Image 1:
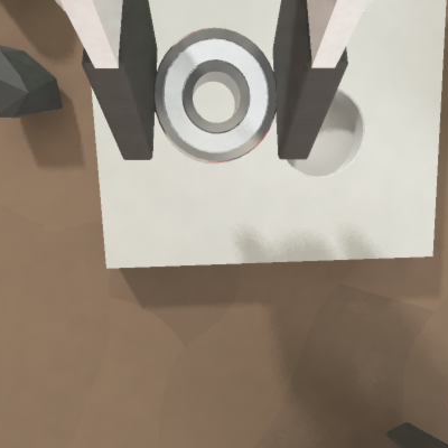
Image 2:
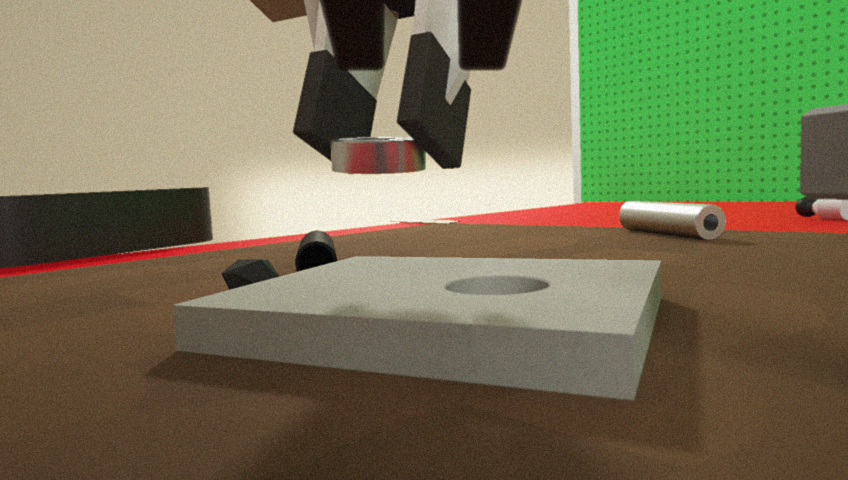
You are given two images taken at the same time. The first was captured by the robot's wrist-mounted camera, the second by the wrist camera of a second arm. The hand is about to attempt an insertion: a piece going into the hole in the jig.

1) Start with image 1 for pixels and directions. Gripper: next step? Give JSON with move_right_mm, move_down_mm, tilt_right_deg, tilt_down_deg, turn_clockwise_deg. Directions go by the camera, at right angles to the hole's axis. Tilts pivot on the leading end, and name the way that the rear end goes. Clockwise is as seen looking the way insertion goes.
{"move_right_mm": 29.9, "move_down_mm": 0.0, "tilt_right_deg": -5, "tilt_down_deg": -5, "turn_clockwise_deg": 0}
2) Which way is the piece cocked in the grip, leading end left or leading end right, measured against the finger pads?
Left
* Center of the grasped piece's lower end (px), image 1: [213, 104]
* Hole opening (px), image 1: [320, 132]
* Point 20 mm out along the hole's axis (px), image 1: [345, 114]
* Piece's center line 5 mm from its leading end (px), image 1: [215, 100]
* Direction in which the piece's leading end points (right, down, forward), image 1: [-0.09, -0.23, 0.97]
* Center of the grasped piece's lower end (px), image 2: [379, 169]
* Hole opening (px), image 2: [496, 284]
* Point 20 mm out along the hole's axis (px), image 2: [493, 197]
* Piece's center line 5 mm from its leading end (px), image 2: [378, 149]
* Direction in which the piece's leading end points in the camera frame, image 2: [0.01, 0.98, 0.21]
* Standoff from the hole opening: 27.8 mm
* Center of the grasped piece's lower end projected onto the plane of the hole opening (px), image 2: [385, 279]
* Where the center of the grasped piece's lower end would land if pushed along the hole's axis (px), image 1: [213, 132]
